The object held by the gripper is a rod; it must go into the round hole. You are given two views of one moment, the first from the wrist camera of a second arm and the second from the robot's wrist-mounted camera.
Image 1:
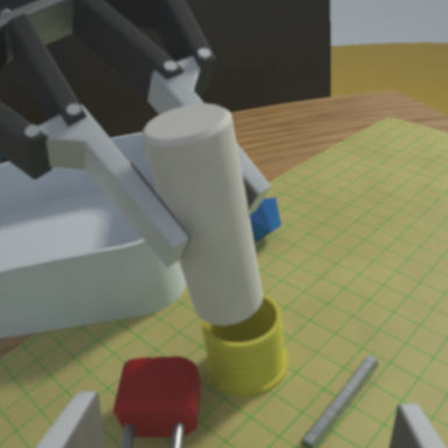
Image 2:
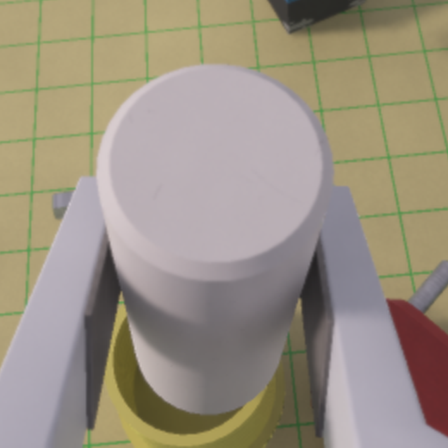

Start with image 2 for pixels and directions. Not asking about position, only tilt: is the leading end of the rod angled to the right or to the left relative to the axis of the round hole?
Left

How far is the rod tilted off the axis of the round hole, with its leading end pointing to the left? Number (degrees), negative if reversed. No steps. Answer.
5

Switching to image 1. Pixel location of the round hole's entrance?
[240, 316]

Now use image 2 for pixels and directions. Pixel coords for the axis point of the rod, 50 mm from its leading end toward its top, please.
[212, 237]

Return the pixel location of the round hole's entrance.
[187, 353]

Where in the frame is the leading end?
[208, 337]

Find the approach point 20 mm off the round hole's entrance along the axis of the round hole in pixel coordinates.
[175, 324]

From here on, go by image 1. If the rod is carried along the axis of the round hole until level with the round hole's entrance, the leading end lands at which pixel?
[231, 322]

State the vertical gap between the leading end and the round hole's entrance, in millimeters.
11.2 mm

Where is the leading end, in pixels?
[228, 301]

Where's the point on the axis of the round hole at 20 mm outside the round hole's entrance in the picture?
[236, 277]

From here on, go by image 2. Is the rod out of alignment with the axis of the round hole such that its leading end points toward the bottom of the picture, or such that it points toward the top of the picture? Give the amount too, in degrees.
0°

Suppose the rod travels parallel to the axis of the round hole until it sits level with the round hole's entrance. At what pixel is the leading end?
[213, 353]

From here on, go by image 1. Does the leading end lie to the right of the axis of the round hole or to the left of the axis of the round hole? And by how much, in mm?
Left, 4.0 mm

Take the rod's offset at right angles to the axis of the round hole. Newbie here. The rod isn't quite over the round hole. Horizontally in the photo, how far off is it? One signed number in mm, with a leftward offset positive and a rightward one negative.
+4.0 mm

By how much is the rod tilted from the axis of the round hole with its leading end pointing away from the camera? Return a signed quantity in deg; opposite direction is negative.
3

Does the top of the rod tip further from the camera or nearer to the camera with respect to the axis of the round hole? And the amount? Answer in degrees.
Nearer, 3°
